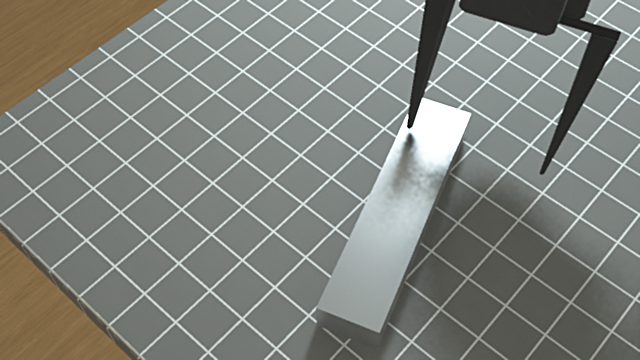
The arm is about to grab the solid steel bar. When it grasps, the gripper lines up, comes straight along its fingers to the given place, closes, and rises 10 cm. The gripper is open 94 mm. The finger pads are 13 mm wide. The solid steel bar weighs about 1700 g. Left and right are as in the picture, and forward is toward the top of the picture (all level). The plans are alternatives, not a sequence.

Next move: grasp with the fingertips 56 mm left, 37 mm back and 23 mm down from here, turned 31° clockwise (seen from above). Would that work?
No.

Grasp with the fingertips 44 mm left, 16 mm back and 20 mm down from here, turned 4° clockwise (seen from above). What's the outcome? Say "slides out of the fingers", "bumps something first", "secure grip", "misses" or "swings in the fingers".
swings in the fingers
